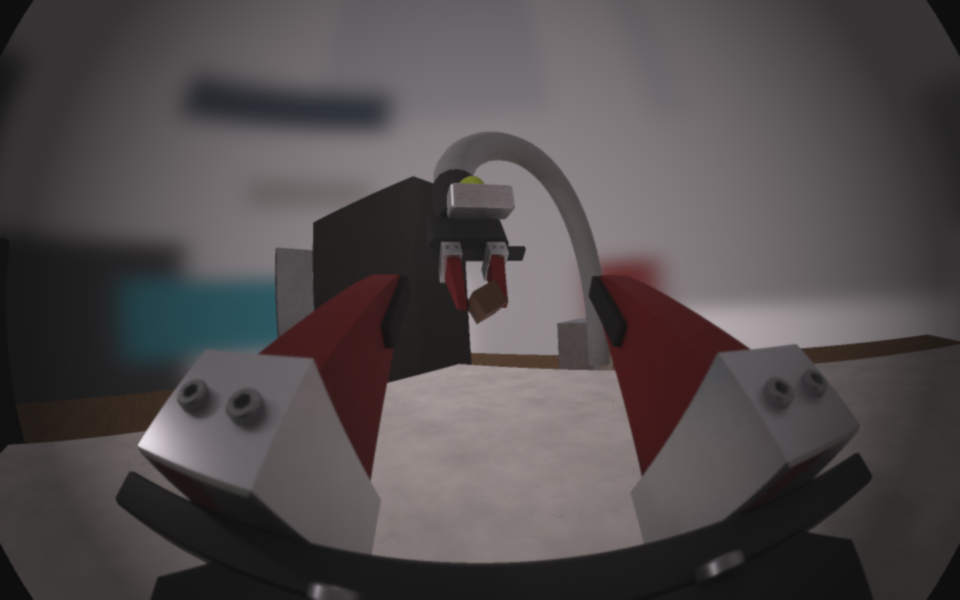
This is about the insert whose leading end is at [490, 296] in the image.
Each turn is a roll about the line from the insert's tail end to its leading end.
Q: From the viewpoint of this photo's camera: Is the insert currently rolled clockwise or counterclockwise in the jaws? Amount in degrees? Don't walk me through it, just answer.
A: Counterclockwise, 27°
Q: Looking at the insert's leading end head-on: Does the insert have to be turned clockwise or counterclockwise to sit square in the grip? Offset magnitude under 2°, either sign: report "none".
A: Clockwise
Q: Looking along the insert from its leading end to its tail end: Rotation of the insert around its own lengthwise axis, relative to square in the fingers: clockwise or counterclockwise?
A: Counterclockwise
